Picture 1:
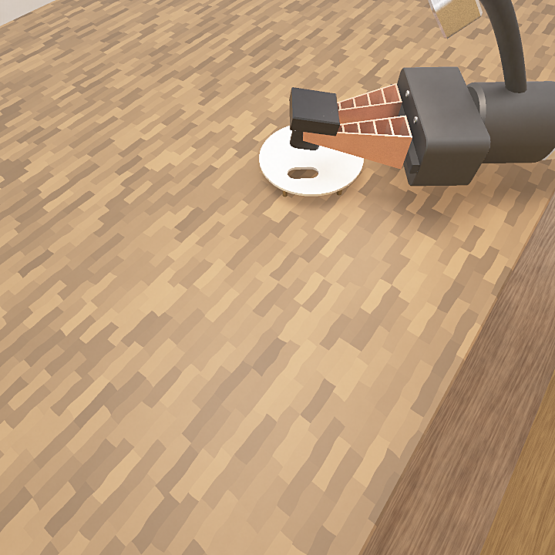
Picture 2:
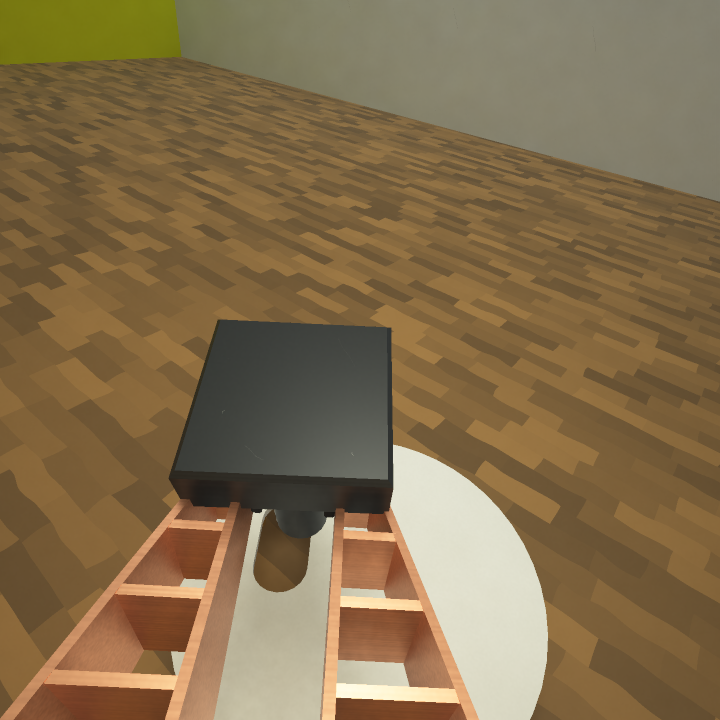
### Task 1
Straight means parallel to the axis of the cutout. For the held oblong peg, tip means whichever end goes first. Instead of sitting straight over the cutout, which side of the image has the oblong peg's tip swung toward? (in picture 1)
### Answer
Left
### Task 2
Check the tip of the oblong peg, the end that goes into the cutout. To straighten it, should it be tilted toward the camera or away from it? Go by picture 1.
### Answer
Toward the camera
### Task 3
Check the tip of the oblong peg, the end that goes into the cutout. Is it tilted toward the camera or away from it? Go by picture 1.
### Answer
Away from it
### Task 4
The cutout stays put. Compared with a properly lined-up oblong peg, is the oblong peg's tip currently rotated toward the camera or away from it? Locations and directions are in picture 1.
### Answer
The tip is rotated 2° away from the camera.
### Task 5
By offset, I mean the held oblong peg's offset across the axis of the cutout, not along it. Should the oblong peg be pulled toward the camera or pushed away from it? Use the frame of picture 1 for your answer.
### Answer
pulled
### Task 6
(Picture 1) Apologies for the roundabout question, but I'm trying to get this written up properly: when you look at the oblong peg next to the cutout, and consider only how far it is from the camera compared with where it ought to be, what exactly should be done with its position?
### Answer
Move it closer to the camera
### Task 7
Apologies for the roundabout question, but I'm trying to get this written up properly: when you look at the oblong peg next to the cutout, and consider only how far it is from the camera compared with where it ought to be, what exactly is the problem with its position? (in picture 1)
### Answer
It's too far from the camera
